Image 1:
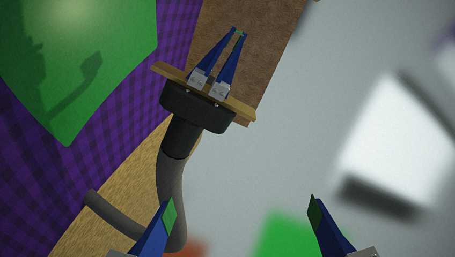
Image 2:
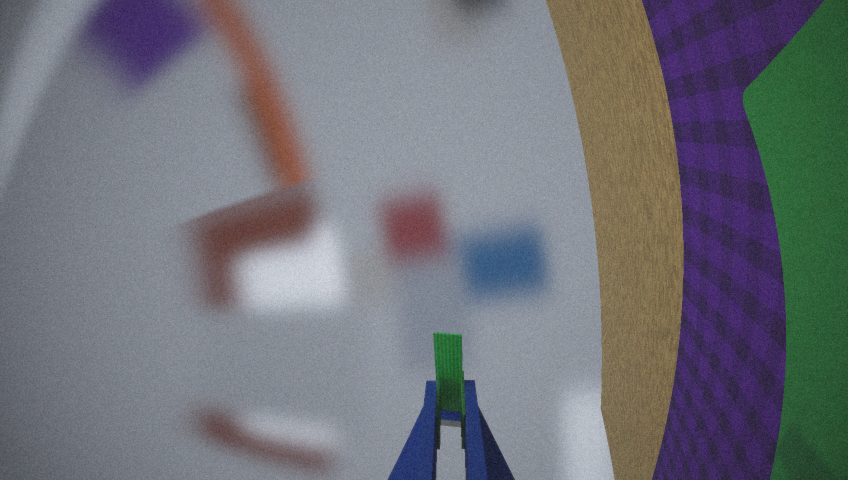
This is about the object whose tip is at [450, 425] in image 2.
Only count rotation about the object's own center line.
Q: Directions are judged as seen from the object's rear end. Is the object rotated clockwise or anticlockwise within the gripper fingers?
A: clockwise
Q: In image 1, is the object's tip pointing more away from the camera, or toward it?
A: toward
